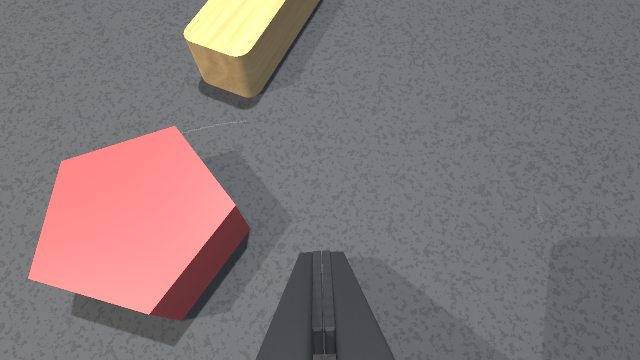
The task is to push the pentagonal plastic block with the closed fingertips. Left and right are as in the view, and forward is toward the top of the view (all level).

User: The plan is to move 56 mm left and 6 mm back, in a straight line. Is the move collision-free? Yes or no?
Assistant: No

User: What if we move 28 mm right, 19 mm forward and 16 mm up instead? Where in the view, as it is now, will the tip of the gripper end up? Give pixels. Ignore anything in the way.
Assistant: (432, 169)
